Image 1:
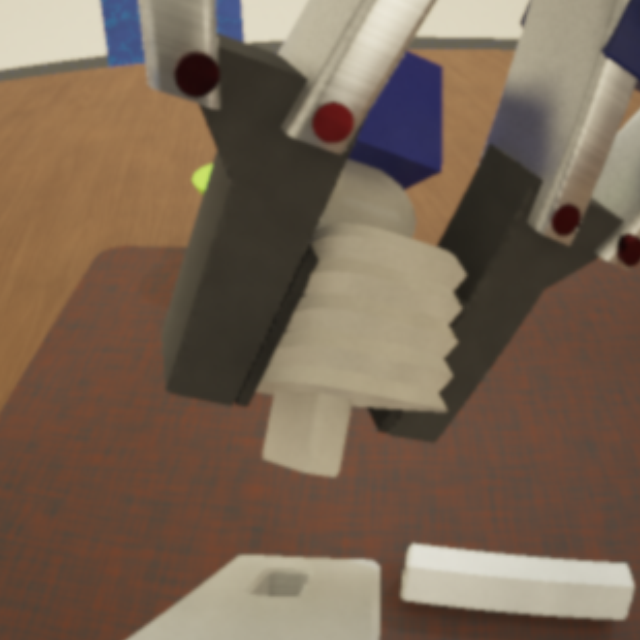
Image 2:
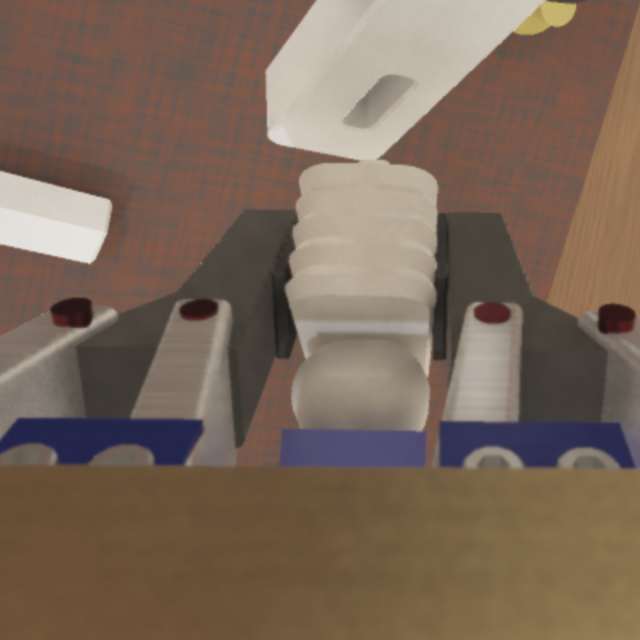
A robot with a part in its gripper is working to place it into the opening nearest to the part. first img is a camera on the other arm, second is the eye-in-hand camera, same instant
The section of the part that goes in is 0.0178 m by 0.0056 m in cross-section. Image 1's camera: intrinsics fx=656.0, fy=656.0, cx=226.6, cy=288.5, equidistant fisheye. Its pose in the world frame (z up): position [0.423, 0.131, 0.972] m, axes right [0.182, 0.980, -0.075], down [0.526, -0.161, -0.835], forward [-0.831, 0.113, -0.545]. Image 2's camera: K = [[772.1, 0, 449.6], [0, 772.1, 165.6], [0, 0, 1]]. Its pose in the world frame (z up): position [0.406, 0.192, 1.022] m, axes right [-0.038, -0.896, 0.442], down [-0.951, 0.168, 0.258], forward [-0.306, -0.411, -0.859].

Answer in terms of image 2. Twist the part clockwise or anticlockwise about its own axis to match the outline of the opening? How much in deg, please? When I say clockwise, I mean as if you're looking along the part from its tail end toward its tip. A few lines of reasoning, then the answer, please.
Across its tip, its midline runs from (360, 185) to (390, 186)
Matched to the opening, that would run from (362, 181) to (388, 190)
So it's rolled about 31° anticlockwise
=> Clockwise, 31 deg
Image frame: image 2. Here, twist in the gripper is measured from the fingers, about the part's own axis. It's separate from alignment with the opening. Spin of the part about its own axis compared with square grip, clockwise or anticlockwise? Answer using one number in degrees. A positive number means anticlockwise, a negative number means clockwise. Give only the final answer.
-2
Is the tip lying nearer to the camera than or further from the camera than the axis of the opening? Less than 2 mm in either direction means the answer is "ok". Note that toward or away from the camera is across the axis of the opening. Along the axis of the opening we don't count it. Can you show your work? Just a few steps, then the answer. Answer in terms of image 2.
Image 2: tip at (375, 185), opening at (377, 105)
Image 1: tip at (297, 467), opening at (281, 580)
Let g be the gap along the axis, d the offset away from image 2's camera, and s the offset to the right in image 2
s ≈ -1.9 mm
In image 2 it looks 14.3 mm out along the axis: 0.84 g + 0.55 d = 14.3
In image 1 it looks 16.7 mm out along the axis: 0.98 g + 0.2 d - 0.09 s = 16.7
Solving: g = 16.8 mm, d = 0.3 mm
=> ok
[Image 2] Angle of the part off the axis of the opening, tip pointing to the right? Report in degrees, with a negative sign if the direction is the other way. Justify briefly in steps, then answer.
Tip at (375, 185)
30 mm back along its center line: (365, 347)
If it were straight, that would be at (392, 351)
The difference has a component of 26.4 px to the left
At about 6.33 px/mm, that's 26.4 / 6.33 = 4.2 mm
Its tail end leans asin(4.2 / 30) = 8° that way, so its tip points to the right
=> 8
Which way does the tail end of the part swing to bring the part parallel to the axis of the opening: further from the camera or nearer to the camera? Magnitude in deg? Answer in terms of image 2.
Further, 5 deg
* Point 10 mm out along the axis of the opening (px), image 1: (284, 514)
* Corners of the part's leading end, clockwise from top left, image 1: (260, 458), (291, 463), (339, 477), (304, 472)
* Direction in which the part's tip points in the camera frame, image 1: [-0.19, 0.96, -0.19]
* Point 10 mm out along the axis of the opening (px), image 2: (382, 150)
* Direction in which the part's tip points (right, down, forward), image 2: [0.00, -0.84, 0.55]
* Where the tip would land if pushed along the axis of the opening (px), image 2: (367, 106)
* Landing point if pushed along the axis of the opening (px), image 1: (293, 579)
